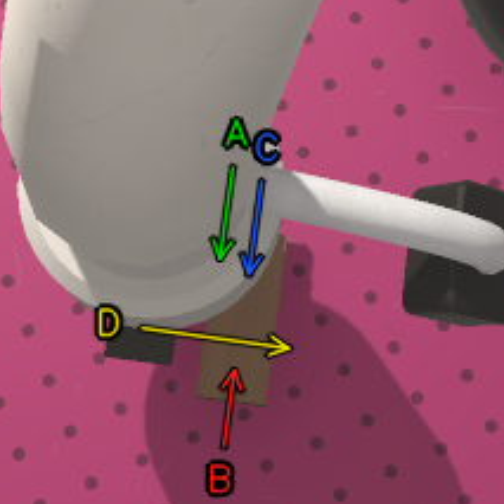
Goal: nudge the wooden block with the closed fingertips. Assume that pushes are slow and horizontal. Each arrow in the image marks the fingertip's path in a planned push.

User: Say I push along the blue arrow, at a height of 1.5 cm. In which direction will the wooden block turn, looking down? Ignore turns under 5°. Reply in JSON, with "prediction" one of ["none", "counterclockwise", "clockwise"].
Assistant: {"prediction": "none"}
